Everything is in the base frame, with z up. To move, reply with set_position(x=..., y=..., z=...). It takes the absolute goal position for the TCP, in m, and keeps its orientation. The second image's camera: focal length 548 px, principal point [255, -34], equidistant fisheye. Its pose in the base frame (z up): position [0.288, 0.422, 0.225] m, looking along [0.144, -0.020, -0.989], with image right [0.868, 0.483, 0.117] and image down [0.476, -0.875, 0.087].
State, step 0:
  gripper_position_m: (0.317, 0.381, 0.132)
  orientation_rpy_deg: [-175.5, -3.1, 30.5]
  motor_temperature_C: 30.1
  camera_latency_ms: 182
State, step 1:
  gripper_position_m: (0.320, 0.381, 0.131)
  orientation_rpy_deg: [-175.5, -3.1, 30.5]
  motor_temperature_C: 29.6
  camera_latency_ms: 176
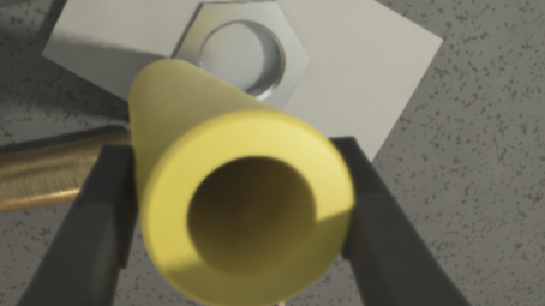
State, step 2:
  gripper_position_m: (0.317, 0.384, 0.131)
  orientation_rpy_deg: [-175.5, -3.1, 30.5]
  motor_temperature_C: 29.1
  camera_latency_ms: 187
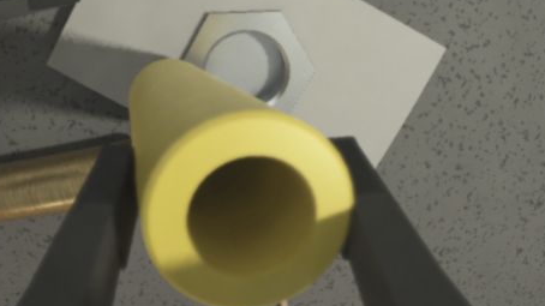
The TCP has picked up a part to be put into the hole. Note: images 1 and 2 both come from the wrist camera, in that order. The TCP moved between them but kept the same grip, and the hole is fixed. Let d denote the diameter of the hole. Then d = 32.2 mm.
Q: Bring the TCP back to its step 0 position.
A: set_position(x=0.317, y=0.381, z=0.132)

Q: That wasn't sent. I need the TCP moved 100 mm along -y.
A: set_position(x=0.317, y=0.284, z=0.131)
